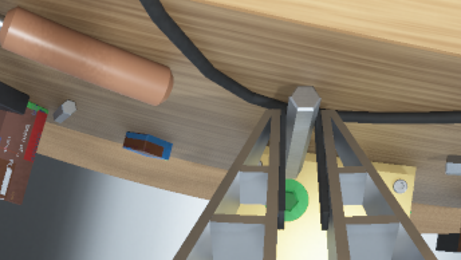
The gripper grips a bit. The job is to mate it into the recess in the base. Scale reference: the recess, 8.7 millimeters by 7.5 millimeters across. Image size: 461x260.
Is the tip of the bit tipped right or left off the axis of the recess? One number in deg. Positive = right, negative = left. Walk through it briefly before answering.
Tip at (289, 169)
50 mm back along its center line: (303, 104)
If it were straight, that would be at (268, 140)
The difference has a component of 35.1 px right
At about 3.95 px/mm, that's 35.1 / 3.95 = 8.9 mm
Its tail end leans asin(8.9 / 50) = 10° that way, so its tip points left
=> -10
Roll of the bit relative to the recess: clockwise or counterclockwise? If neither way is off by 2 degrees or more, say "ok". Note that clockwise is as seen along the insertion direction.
Counterclockwise
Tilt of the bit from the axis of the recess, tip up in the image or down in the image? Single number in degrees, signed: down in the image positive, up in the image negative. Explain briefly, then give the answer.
Tip at (289, 169)
50 mm back along its center line: (303, 104)
If it were straight, that would be at (268, 140)
The difference has a component of 36.2 px up in the image
At about 3.81 px/mm, that's 36.2 / 3.81 = 9.5 mm
Its tail end leans asin(9.5 / 50) = 11° that way, so its tip points down in the image
=> +11
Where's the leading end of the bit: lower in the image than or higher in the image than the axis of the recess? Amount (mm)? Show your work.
Tip at (289, 169), recess at (286, 199)
Gap along the axis ≈ 39.1 mm
Pushed straight in, it lands at (299, 183)
Its miss has a component of 16.3 px up in the image
Scale that way ≈ 2.36 px/mm
Offset = 16.3 / 2.36 = 6.9 mm
=> 6.9 mm higher
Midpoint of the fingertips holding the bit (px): (300, 118)
